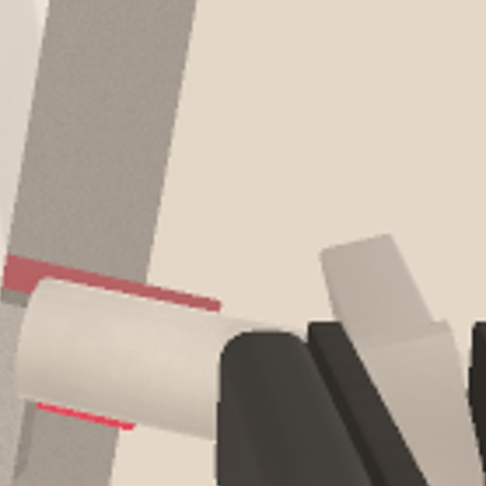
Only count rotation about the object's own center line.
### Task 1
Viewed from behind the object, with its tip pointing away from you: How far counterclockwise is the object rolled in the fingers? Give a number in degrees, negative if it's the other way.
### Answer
+15

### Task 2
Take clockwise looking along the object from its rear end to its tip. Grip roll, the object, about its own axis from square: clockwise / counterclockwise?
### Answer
counterclockwise

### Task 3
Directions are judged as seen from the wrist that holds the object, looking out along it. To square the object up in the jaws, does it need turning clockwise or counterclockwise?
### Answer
clockwise
